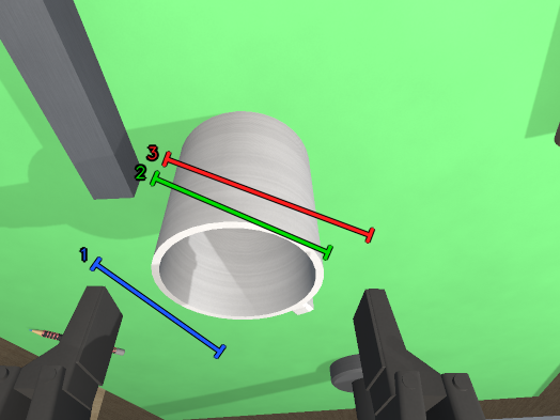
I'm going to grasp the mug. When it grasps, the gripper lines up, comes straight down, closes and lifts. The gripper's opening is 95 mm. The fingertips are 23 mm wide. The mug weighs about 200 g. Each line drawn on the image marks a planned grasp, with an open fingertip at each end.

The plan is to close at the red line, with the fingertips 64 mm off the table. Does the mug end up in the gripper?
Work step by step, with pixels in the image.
Open fingertips: (166, 159) and (370, 235)
Way in: clear.
The fingers overlap it by 16 mm from their tips.
They meet a corner or a slope.
That's too steep for friction to hold.
Answer: No
